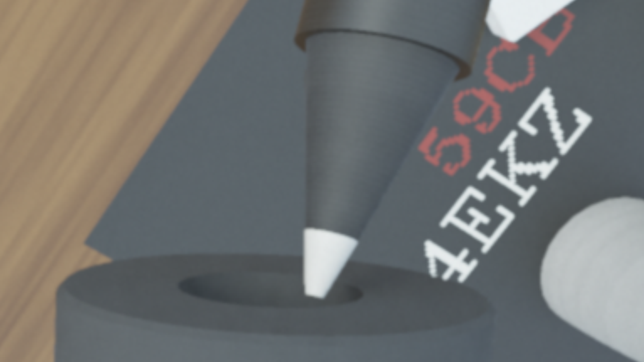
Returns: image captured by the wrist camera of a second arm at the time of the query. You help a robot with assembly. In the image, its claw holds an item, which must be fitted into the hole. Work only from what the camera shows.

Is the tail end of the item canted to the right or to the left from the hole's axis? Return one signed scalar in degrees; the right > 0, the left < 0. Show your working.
Leading end at (314, 295)
10 mm back along its center line: (366, 108)
If it were straight, that would be at (330, 100)
The difference has a component of 38.1 px to the right
At about 20.52 px/mm, that's 38.1 / 20.52 = 1.9 mm
Its tail end leans asin(1.9 / 10) = 11° that way, so its leading end points to the left
=> 11

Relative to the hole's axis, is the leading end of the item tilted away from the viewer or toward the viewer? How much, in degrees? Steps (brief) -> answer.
If it were straight, the item would be seen about 79° from end-on
It's seen about 95° from end-on
Its tail end leans 95 - 79 = 16° away from the viewer, so its leading end points toward the viewer
=> 16° toward

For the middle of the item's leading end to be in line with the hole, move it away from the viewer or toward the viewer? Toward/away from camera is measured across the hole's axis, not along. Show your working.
Leading end at (314, 295), hole at (268, 288)
Gap along the axis ≈ 0.3 mm
Pushed straight in, it lands at (313, 301)
Its miss has a component of 10.0 px toward the viewer
Scale that way ≈ 3.68 px/mm
Offset = 10.0 / 3.68 = 2.7 mm
=> Away
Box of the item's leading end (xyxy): [305, 293, 323, 297]
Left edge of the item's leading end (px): (305, 293)
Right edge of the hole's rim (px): (363, 293)
